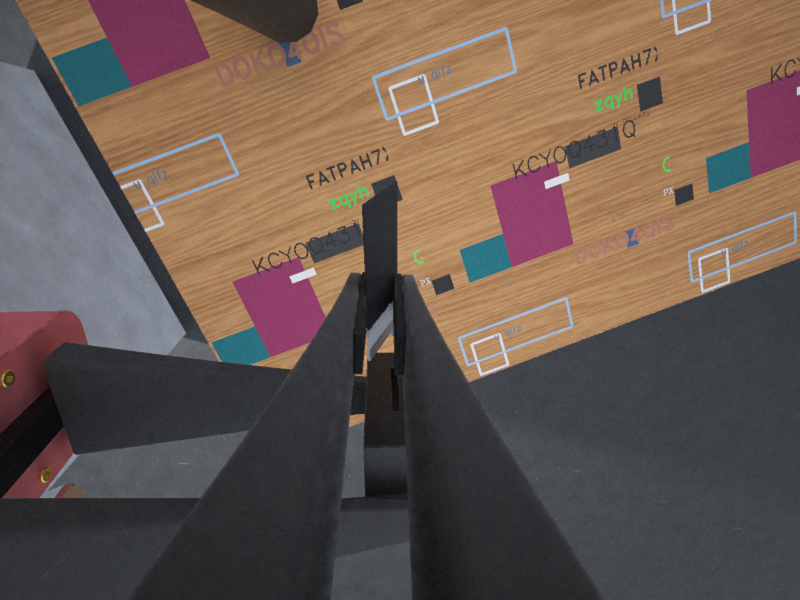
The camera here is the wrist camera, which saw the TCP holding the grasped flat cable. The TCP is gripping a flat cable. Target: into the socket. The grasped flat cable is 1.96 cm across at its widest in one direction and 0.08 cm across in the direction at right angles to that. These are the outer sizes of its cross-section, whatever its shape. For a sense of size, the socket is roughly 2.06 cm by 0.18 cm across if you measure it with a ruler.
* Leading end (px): (383, 340)
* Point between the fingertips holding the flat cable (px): (381, 289)
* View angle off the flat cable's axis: 53.2°
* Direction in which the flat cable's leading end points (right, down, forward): [-0.01, 0.85, 0.52]
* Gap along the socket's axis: 12 mm
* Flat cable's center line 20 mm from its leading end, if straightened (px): (382, 275)
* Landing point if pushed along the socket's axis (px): (384, 375)
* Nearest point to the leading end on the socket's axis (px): (394, 351)
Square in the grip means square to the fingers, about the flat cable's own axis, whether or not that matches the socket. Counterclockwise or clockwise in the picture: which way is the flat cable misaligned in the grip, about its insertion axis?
clockwise
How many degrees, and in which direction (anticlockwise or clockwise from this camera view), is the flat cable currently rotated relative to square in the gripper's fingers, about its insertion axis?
22.9°, clockwise
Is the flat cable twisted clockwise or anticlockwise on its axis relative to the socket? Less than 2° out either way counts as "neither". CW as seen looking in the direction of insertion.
Clockwise
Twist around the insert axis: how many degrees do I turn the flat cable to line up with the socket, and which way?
24.3°, counterclockwise
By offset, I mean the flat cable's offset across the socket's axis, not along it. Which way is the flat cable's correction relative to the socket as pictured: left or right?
Right
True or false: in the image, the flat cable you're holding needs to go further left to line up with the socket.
False
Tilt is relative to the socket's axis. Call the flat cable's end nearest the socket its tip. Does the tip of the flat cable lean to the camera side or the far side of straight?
It leans to the far side, by 7.4°.
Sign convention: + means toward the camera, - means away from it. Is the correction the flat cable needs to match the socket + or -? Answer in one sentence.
The correction is +.
